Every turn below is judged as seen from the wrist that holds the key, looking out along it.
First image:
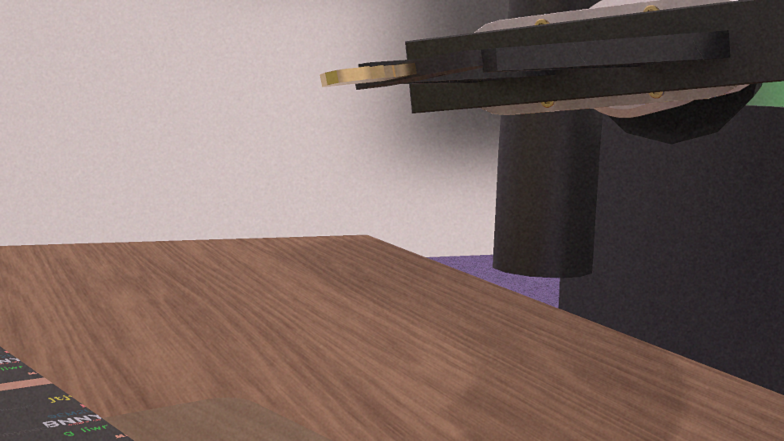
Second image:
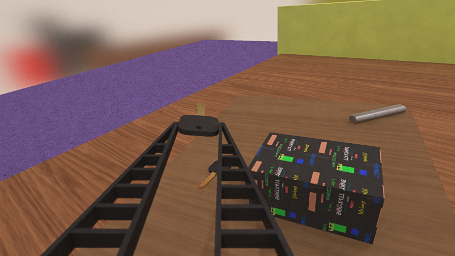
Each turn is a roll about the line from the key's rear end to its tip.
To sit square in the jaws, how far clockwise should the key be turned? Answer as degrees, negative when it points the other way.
-5
